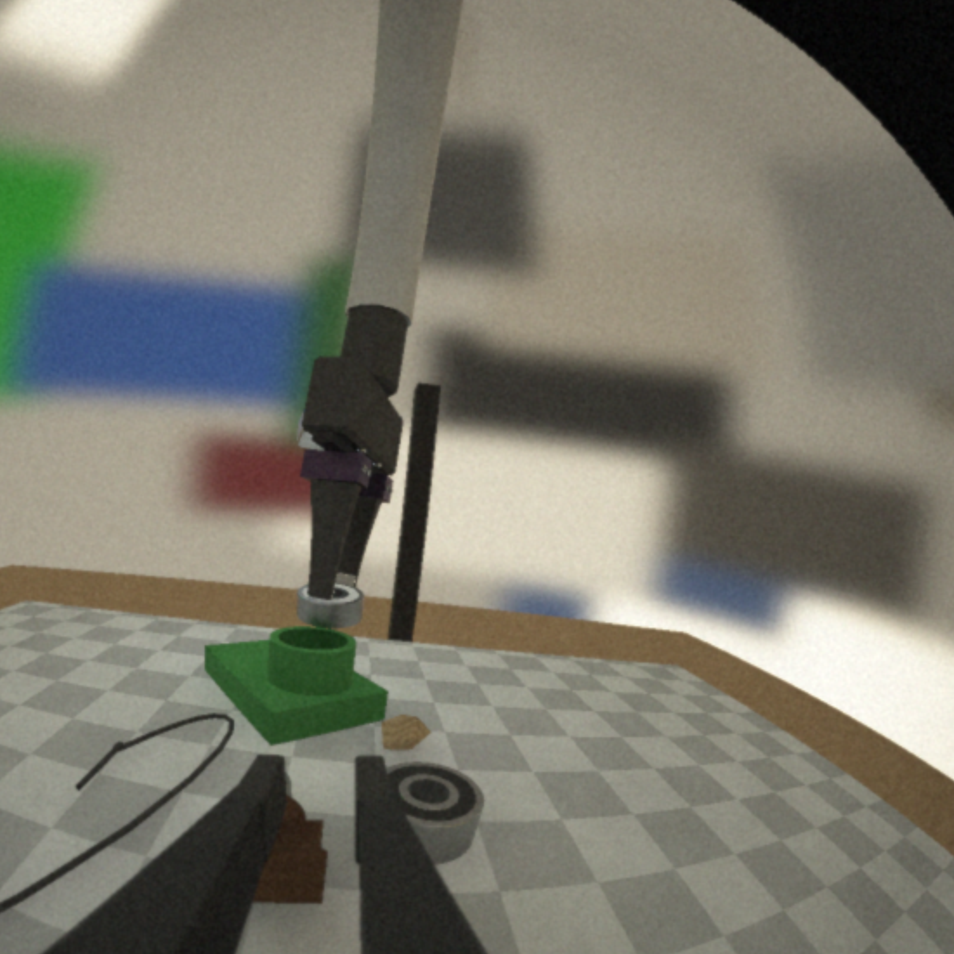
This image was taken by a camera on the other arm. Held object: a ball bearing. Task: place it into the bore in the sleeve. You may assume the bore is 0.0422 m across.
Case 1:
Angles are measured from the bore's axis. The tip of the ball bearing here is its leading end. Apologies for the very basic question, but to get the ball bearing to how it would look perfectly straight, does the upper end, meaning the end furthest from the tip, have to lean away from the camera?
Yes

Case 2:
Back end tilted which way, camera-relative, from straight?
Toward the camera.

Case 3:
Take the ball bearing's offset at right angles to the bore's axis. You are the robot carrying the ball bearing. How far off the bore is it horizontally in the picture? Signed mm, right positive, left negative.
+8.8 mm

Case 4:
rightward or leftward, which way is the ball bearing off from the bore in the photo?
rightward

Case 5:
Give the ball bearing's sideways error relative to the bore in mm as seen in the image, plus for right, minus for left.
+8.8 mm

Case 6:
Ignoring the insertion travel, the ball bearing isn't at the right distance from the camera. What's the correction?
Bring it closer to the camera.
